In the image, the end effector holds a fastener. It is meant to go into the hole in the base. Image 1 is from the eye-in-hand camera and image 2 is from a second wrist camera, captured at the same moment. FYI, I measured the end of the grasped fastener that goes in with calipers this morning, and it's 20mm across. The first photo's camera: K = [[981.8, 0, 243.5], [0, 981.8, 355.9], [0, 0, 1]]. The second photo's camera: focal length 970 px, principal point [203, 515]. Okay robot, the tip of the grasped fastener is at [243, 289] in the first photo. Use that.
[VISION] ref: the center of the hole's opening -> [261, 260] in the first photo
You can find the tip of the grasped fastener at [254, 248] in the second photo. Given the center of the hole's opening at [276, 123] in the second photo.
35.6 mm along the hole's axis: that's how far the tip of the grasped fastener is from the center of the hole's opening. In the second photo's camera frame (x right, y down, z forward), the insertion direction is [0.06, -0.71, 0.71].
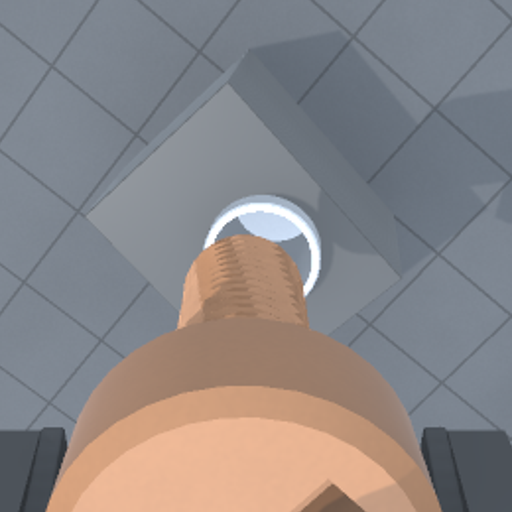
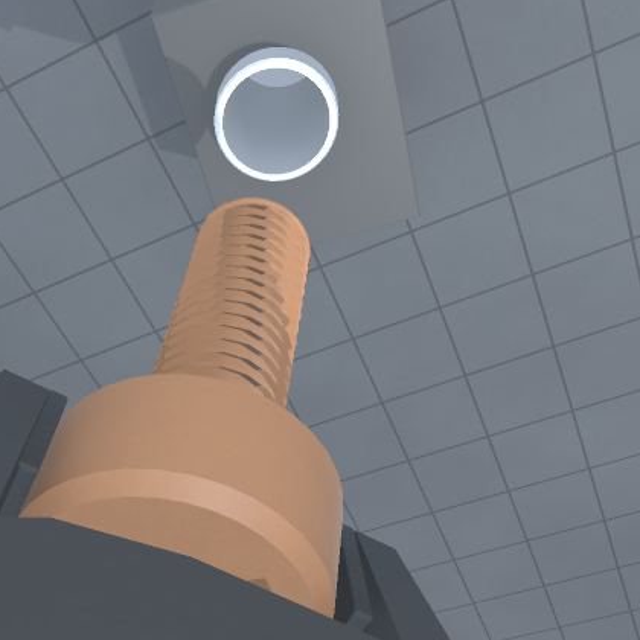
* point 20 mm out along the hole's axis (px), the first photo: [252, 296]
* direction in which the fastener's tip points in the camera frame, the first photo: [0.00, -0.39, 0.92]
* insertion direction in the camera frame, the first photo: [0.10, -0.42, 0.90]
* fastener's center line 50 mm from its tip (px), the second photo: [208, 431]
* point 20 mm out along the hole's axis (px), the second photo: [275, 170]
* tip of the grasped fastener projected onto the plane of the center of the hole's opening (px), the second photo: [259, 156]
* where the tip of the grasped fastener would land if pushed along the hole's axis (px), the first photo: [261, 225]

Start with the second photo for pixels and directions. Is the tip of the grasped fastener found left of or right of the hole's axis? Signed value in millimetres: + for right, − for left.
-3

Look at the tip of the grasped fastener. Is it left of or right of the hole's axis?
left

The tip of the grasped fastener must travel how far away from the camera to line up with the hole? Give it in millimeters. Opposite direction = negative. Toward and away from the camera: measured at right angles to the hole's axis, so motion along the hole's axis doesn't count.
-7

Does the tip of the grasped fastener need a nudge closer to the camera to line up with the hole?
yes

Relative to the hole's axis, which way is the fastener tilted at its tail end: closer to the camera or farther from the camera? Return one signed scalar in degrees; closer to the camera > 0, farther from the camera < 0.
1

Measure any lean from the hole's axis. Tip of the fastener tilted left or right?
Right

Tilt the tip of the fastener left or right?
Left

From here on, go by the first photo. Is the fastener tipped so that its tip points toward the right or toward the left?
Its tip points toward the left.

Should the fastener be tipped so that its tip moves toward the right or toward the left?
Its tip should move toward the right.

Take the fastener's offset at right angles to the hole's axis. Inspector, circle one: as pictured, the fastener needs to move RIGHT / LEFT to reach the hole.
Right

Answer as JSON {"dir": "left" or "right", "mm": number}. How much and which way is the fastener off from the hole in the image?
{"dir": "left", "mm": 2}
